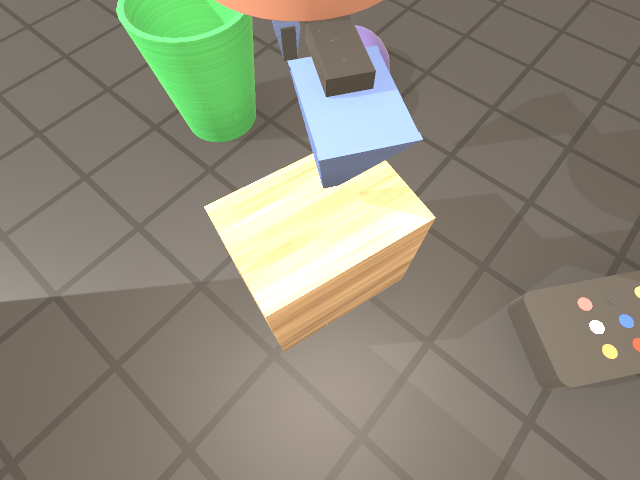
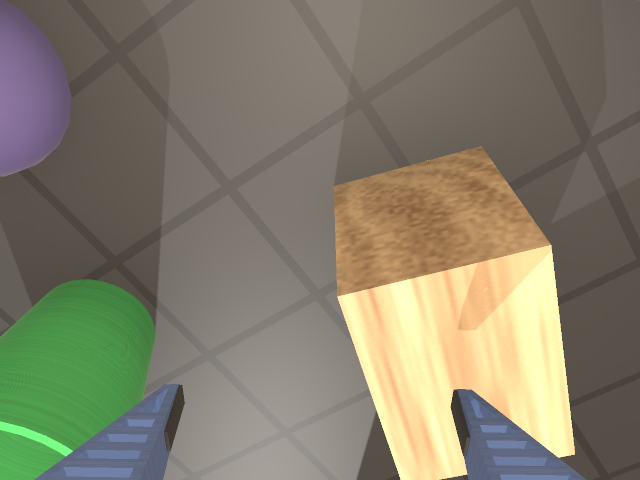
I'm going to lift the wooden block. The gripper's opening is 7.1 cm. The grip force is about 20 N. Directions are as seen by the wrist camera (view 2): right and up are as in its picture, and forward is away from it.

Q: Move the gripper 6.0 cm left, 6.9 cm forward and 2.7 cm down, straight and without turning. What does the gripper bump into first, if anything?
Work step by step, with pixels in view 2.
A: Path of the gripper's tip: (317, 395) to (163, 416)
Height above the table: 8.4 cm to 3.7 cm
After 2.5 cm, a finger hits the wooden block at (385, 412).
Answer: The wooden block
